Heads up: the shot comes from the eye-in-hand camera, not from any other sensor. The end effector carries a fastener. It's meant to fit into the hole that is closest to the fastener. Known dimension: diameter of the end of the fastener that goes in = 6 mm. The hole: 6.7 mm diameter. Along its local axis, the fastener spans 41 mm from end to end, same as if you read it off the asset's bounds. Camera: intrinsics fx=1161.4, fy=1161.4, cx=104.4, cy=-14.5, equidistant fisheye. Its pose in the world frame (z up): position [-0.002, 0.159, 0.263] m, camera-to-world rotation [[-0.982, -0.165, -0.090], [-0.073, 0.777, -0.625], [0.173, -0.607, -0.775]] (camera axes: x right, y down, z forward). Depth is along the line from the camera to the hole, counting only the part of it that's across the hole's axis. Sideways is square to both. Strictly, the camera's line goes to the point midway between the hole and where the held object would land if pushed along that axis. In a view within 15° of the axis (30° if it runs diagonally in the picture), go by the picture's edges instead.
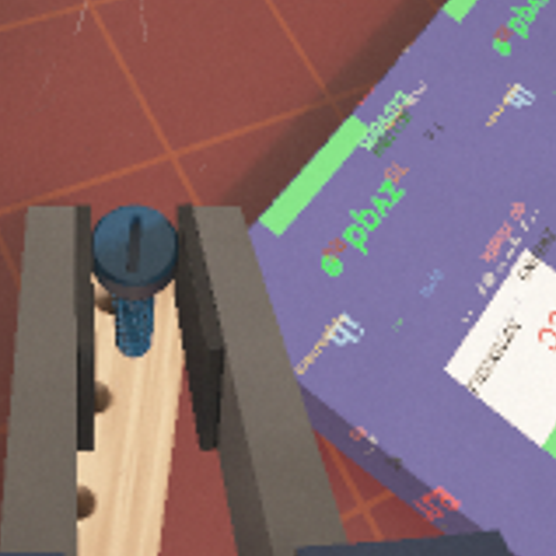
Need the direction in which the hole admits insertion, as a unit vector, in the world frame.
[0.00, 0.00, -1.00]

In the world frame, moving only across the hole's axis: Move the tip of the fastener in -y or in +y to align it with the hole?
-y

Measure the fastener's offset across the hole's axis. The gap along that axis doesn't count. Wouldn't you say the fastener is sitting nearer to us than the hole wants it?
Yes

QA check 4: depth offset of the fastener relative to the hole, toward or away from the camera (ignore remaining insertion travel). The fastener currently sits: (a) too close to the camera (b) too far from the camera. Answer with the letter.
a

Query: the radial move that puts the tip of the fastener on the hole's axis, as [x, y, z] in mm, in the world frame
[0.6, -1.9, 0.0]

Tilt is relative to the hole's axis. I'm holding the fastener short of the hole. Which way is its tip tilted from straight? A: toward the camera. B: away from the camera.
B

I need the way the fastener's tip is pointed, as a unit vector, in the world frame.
[-0.19, -0.07, -0.98]

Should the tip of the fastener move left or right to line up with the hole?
Left

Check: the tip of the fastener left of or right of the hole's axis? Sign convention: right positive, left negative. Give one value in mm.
1.3

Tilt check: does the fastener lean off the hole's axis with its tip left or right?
Right

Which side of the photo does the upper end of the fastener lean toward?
The left.

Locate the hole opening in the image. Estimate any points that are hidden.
(94, 395)

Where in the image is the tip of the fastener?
(133, 341)

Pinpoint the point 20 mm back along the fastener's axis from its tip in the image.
(134, 299)

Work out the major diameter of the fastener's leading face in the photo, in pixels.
37

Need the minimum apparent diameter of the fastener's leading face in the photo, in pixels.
34

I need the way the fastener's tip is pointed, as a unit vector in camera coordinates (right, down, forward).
[0.02, 0.57, 0.82]

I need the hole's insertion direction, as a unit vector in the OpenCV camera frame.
[-0.17, 0.61, 0.78]

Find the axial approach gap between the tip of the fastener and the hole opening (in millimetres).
35.2

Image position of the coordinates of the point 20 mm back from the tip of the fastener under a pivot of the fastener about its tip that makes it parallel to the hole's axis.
(160, 293)

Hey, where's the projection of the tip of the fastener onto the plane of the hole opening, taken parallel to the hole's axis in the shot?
(96, 405)

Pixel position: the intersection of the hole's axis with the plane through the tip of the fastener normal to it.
(130, 329)

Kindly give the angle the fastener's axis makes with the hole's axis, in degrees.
12
